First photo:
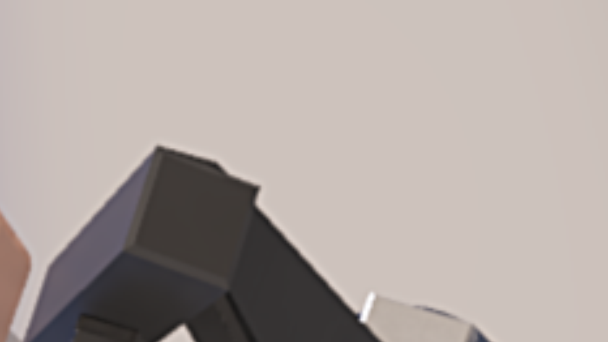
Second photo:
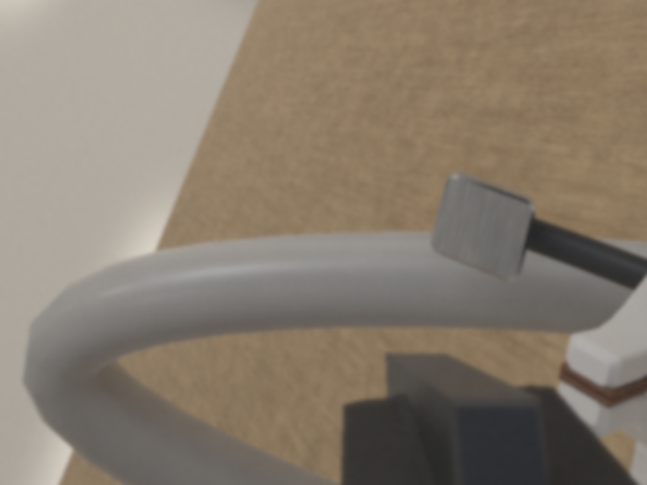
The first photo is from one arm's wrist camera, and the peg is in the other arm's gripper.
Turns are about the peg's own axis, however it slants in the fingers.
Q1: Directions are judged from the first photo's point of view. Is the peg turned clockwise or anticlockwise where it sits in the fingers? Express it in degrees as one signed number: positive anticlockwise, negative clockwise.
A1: 4.9

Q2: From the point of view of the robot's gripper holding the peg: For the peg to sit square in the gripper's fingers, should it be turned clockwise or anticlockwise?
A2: anticlockwise

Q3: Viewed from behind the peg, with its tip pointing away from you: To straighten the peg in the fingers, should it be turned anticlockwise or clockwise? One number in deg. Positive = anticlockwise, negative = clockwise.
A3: 4.9
